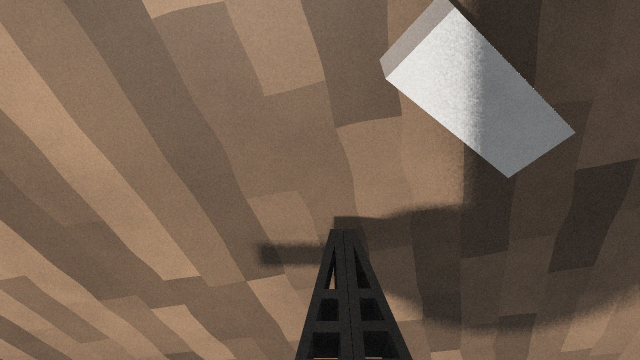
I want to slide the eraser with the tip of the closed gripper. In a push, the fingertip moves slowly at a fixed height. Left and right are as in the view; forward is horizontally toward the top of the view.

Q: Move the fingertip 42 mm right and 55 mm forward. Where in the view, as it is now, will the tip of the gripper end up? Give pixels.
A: (494, 115)

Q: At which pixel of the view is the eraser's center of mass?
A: (478, 96)

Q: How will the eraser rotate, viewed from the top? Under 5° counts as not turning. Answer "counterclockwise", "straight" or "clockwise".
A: counterclockwise
